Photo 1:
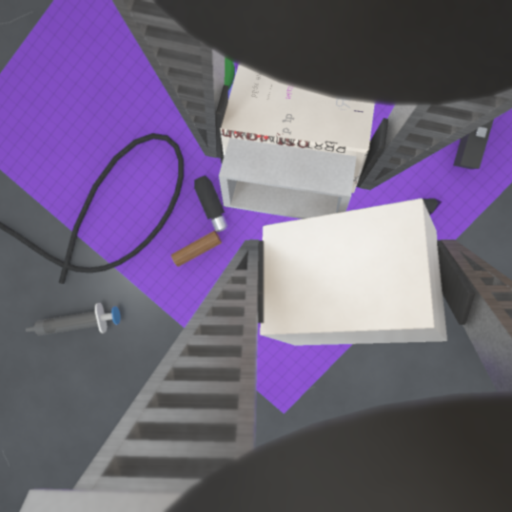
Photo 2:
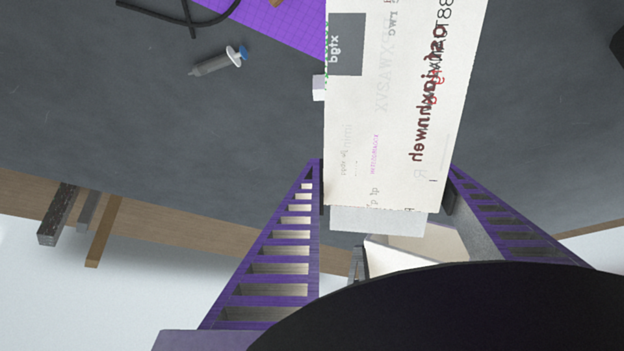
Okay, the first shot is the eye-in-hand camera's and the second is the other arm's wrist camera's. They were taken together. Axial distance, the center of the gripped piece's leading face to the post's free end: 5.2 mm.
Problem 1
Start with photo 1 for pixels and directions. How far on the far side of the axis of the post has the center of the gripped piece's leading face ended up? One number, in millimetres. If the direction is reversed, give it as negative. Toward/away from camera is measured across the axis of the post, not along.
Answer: -0.8

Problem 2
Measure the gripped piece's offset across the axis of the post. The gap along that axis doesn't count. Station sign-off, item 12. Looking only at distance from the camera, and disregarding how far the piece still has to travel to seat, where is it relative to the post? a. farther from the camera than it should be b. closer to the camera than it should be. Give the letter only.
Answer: b

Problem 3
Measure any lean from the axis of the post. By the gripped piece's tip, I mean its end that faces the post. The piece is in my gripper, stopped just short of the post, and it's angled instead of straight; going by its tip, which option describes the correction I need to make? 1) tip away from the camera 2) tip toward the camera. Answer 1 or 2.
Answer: 1

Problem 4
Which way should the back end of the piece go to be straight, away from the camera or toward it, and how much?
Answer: Toward the camera, 5.9 degrees.

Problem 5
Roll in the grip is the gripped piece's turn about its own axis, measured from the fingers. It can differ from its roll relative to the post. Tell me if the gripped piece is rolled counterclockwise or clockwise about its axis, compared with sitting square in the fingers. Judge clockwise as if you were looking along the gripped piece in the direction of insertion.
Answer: counterclockwise

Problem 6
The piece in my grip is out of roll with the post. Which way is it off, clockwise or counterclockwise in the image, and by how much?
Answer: Counterclockwise, by 26.5°.

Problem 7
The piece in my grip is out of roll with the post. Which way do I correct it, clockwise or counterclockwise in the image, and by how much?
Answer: Clockwise, by 26.5°.
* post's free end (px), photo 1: (282, 201)
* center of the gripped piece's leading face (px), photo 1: (348, 227)
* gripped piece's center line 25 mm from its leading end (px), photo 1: (352, 322)
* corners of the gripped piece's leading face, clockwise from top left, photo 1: (263, 225), (422, 197), (436, 229), (295, 249)
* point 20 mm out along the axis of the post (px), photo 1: (268, 267)
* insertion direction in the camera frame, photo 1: [0.21, -0.90, 0.38]
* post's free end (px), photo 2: (374, 220)
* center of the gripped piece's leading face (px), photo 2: (421, 236)
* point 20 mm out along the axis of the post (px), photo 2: (370, 258)
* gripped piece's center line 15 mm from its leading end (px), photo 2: (420, 262)
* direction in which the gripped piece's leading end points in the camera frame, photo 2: [-0.18, -0.83, -0.53]
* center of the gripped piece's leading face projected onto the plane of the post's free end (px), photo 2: (423, 226)
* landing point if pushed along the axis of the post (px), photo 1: (351, 210)

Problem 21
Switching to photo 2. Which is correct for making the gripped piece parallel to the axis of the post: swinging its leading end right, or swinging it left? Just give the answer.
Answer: right

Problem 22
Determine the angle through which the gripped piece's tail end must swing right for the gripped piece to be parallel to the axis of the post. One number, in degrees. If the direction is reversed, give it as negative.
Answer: -8.3
